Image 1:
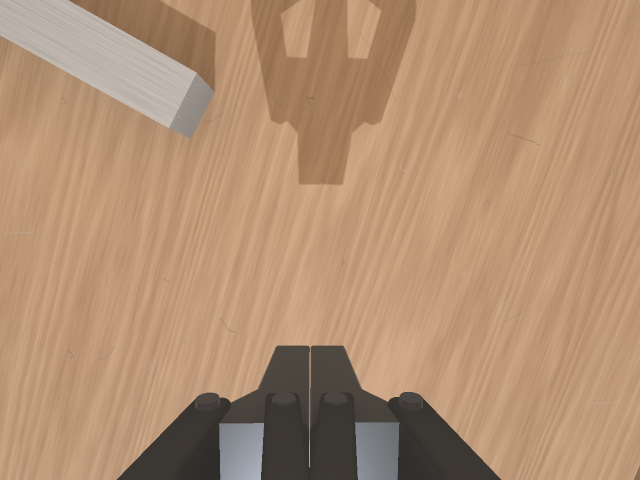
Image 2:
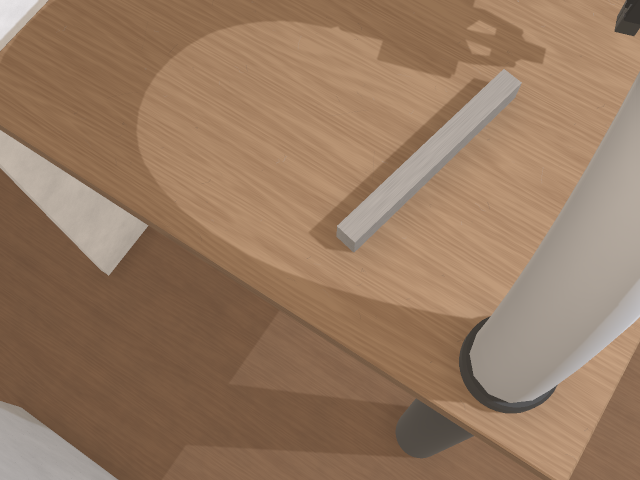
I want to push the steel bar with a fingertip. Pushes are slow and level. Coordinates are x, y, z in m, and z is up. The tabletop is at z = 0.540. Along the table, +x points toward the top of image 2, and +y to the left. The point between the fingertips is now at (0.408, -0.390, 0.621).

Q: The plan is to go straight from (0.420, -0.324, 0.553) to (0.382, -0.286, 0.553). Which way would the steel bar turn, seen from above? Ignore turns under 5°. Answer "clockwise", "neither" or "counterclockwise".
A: neither
